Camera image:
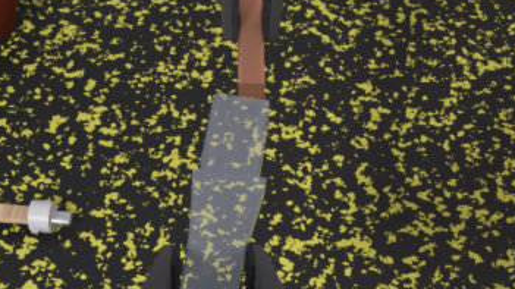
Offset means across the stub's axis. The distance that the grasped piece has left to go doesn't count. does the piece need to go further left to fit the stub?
no
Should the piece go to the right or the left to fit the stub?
It should go to the right.
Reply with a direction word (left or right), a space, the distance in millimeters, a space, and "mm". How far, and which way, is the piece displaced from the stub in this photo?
left 2.7 mm
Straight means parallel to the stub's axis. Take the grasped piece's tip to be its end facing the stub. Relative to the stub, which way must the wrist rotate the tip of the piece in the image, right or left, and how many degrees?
Left, 9 degrees
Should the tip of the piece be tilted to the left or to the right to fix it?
The tip should be tilted to the left.
